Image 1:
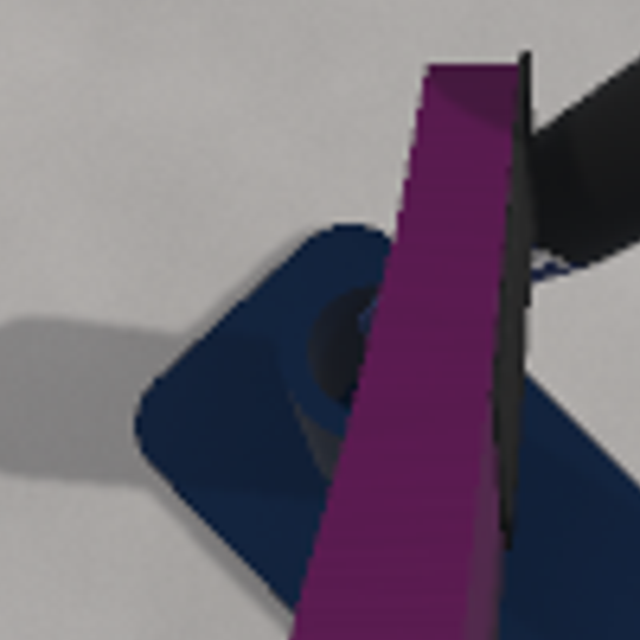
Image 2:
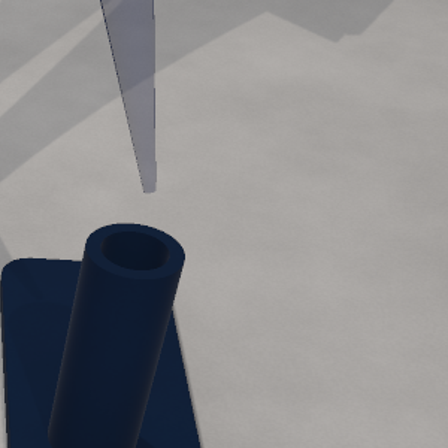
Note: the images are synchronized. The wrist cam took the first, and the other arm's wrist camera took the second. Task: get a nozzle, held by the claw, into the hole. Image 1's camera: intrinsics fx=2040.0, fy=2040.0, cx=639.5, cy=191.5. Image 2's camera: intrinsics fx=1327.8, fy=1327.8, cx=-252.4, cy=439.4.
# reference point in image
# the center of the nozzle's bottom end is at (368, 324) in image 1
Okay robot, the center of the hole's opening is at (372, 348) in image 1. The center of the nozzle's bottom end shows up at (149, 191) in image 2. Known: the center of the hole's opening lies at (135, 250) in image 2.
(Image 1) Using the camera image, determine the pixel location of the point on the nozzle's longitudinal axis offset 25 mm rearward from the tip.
(463, 263)
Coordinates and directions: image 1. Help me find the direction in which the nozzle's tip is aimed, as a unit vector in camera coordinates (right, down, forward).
[-0.45, 0.26, 0.86]
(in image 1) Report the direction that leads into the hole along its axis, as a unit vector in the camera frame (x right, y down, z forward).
[-0.09, 0.28, 0.96]
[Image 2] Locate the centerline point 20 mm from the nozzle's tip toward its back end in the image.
(137, 88)
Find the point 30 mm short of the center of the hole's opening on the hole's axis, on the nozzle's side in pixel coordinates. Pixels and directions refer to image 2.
(166, 114)
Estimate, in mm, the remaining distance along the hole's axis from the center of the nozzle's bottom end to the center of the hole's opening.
13.5 mm
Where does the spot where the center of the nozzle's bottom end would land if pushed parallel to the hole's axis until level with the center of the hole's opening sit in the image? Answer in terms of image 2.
(136, 249)
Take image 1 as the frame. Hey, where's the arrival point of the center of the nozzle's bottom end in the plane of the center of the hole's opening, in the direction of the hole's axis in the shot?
(372, 352)
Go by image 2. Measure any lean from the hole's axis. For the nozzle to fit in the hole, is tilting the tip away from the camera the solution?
Yes
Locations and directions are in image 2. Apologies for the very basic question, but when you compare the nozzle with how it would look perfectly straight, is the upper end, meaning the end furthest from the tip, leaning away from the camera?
Yes
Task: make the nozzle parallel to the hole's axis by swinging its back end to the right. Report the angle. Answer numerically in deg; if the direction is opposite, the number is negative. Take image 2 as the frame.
+18
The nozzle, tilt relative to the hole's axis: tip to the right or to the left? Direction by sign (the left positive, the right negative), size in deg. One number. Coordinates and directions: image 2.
-18
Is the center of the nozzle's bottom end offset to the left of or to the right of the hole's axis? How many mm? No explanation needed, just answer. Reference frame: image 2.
Right, 0.2 mm
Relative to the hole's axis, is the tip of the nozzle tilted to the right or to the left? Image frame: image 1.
Left
